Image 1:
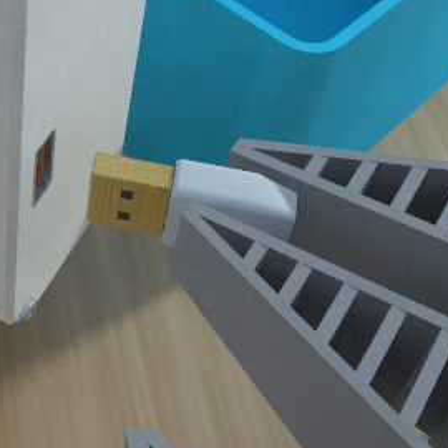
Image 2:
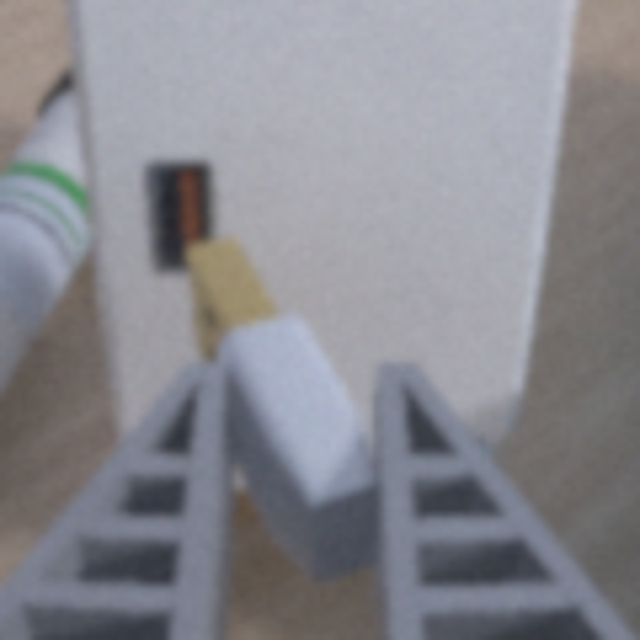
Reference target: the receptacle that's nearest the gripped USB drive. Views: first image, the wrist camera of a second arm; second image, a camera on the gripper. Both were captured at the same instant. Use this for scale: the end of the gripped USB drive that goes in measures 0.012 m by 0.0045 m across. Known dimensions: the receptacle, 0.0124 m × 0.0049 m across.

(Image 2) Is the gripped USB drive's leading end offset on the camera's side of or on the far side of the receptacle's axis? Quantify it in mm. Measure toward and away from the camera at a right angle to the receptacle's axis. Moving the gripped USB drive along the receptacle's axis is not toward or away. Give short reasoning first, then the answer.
Image 2: tip at [213, 290], receptacle at [181, 219]
Image 1: tip at [90, 186], receptacle at [43, 168]
Let g be the gap along the axis, d the offset away from image 2's camera, and s the offset to the right in image 2
s ≈ 2.7 mm
In image 2 it looks 6.4 mm out along the axis: 0.64 g + 0.77 d - 0.01 s = 6.4
In image 1 it looks 7.7 mm out along the axis: 0.96 g + 0.22 d + 0.17 s = 7.7
Solving: g = 7.0 mm, d = 2.6 mm
=> Far side, 2.6 mm
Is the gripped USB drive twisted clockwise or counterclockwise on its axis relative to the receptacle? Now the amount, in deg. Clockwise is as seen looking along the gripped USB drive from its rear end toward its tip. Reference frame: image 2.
Counterclockwise, 1 degree
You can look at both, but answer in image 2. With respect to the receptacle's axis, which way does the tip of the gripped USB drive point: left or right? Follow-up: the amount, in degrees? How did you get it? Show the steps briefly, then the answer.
Tip at [213, 290]
20 mm back along its center line: [296, 446]
If it were straight, that would be at [222, 460]
The difference has a component of 75.0 px right
At about 12.8 px/mm, that's 75.0 / 12.8 = 5.9 mm
Its rear end leans asin(5.9 / 20) = 17° that way, so its tip points left
=> Left, 17 degrees
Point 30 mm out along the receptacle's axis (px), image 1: [228, 255]
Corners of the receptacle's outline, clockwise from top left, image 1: [53, 131], [49, 182], [34, 203], [37, 152]
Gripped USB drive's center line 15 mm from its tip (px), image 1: [188, 205]
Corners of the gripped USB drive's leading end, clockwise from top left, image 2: [185, 245], [234, 233], [240, 331], [193, 344]
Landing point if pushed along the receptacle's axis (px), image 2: [211, 240]
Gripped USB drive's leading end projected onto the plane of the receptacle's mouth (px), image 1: [51, 168]
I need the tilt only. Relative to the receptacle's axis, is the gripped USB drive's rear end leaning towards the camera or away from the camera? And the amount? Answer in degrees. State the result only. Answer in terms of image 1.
Away, 10 degrees
